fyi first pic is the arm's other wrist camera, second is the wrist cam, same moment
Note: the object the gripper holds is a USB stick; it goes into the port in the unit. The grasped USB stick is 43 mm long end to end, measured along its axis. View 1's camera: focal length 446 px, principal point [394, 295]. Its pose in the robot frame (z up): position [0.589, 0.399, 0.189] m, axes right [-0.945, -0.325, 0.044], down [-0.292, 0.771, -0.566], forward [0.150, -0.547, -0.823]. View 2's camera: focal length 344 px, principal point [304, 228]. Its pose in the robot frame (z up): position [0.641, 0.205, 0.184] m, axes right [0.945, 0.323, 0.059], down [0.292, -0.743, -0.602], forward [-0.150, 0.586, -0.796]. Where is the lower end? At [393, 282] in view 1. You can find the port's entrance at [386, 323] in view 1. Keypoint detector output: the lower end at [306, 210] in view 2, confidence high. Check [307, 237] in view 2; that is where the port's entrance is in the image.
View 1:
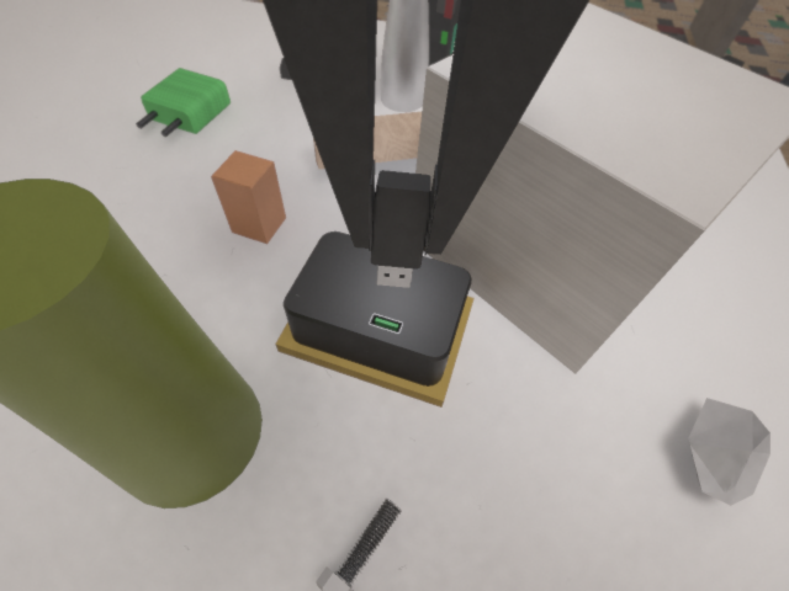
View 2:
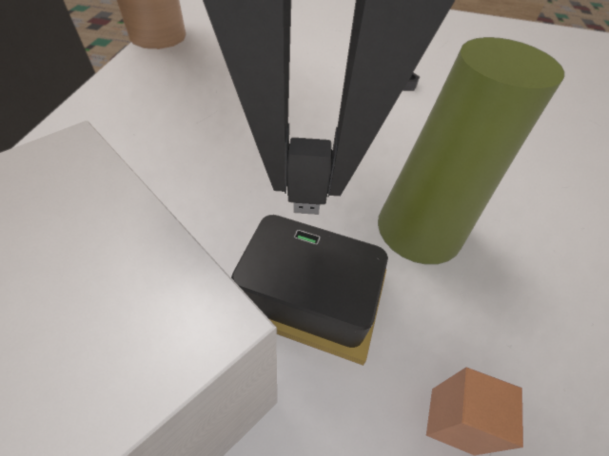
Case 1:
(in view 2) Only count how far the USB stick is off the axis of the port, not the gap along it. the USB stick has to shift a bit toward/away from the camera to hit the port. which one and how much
away, 2.5 mm

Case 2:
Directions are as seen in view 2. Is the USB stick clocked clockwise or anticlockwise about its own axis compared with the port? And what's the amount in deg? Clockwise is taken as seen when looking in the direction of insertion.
anticlockwise, 15.3°

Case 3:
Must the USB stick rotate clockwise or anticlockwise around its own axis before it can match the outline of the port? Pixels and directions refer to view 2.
clockwise

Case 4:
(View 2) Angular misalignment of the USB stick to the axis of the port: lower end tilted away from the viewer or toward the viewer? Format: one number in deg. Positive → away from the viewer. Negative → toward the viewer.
7.4

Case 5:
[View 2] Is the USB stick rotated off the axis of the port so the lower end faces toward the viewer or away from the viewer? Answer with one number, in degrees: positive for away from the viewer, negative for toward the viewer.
7.4

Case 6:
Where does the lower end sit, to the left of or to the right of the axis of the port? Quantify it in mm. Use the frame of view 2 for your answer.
left, 1.8 mm

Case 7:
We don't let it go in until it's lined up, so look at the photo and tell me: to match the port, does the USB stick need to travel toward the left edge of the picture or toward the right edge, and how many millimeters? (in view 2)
Toward the right edge, 1.8 mm
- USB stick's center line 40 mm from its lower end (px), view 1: [403, 189]
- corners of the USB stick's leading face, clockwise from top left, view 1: [377, 276], [410, 279], [409, 288], [376, 285]
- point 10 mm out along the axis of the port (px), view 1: [386, 310]
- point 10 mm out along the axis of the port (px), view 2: [308, 225]
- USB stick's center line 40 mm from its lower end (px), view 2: [310, 152]
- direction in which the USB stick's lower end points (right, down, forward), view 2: [-0.03, 0.50, 0.87]
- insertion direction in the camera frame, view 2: [-0.06, 0.60, 0.80]
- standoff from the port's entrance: 25.2 mm
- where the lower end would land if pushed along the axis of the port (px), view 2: [303, 240]
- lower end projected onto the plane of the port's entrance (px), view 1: [391, 318]
